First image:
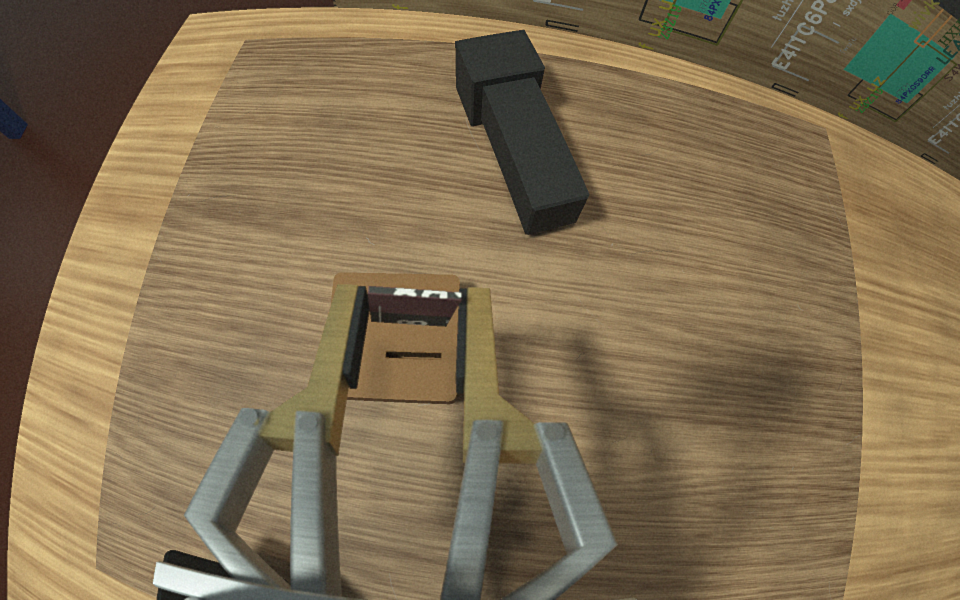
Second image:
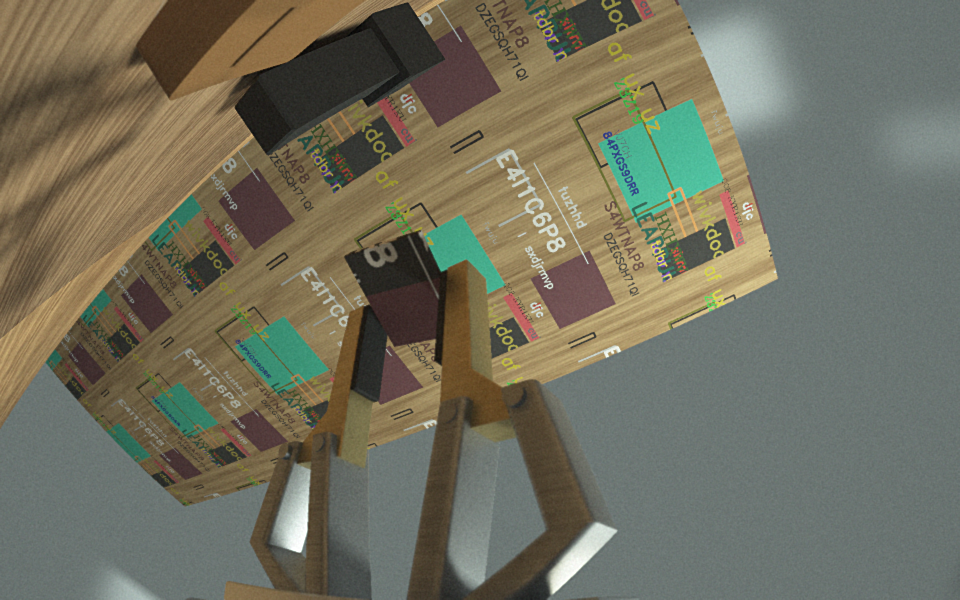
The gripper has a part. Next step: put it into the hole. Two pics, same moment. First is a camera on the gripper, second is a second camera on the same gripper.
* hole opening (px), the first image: (413, 355)
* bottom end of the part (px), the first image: (408, 321)
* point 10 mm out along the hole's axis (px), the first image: (411, 351)
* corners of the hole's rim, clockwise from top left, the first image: (386, 351), (441, 353), (441, 359), (385, 357)
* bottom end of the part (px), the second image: (380, 243)
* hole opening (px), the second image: (260, 39)
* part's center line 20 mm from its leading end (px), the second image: (412, 305)
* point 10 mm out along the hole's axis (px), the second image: (280, 69)
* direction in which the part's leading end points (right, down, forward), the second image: [-0.37, -0.81, -0.46]
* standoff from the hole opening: 62 mm
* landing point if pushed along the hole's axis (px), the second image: (248, 51)
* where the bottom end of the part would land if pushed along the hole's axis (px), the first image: (424, 355)
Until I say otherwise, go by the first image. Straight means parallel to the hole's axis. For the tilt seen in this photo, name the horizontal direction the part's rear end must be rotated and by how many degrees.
Left, 9°
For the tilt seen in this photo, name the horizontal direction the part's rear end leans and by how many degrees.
Right, 9°
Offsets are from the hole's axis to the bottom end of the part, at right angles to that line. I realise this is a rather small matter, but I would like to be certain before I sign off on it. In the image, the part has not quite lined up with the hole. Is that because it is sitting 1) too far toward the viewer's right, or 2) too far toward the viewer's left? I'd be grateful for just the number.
1
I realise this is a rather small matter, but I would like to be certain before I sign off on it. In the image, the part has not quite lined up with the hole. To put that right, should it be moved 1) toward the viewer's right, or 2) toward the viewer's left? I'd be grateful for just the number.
2
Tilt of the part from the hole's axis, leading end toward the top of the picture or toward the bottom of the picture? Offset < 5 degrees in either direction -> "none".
none
